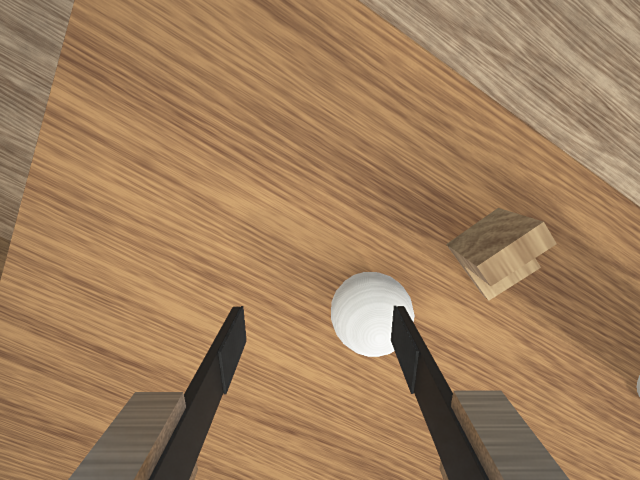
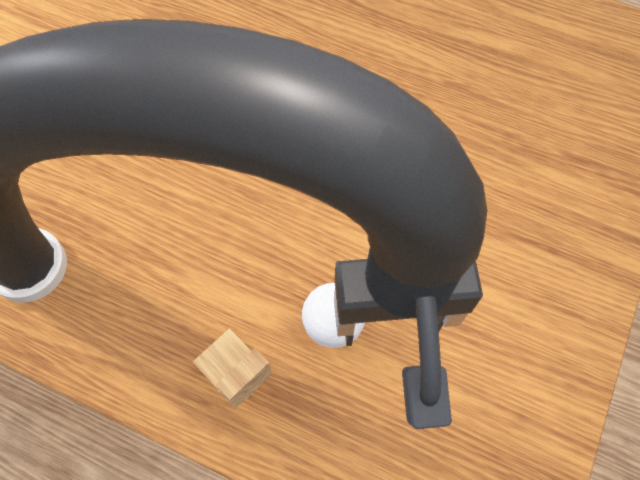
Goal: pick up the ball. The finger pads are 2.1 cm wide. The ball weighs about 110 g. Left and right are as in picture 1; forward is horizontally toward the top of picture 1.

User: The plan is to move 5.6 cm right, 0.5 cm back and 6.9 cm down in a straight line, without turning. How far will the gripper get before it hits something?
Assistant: All the way
